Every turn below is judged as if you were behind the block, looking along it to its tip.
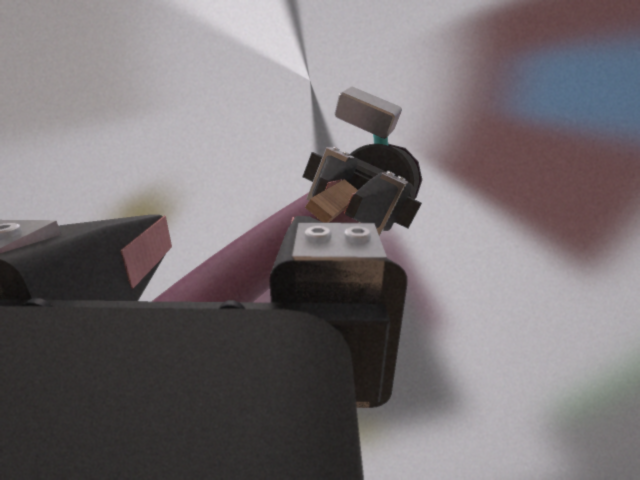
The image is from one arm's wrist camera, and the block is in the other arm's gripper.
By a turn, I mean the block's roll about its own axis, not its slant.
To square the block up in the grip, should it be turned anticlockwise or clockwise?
clockwise
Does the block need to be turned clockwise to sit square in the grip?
yes
